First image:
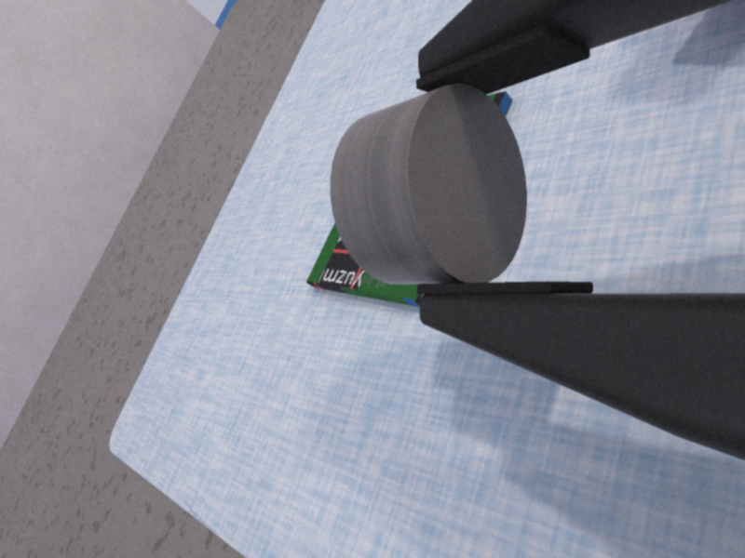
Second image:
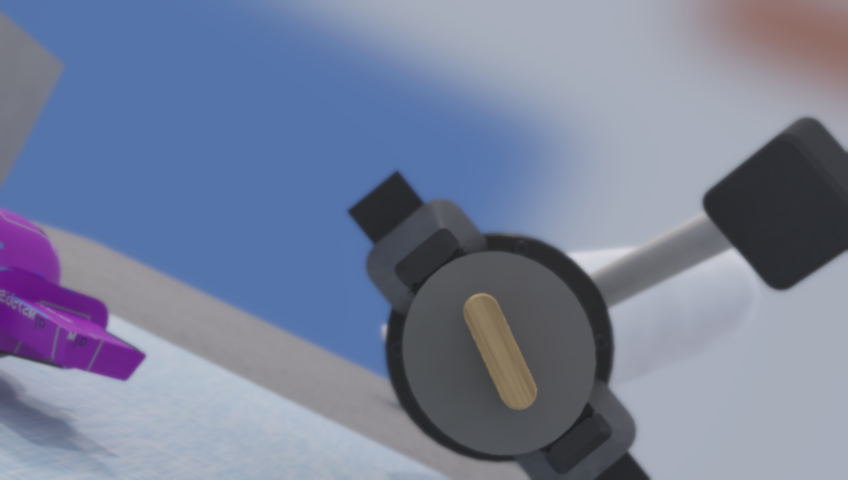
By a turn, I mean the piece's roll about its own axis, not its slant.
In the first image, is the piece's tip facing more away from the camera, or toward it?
Away
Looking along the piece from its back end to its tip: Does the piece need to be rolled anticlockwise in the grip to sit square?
No
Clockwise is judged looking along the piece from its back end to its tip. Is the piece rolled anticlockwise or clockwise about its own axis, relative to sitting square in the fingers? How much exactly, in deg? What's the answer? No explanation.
Anticlockwise, 15°
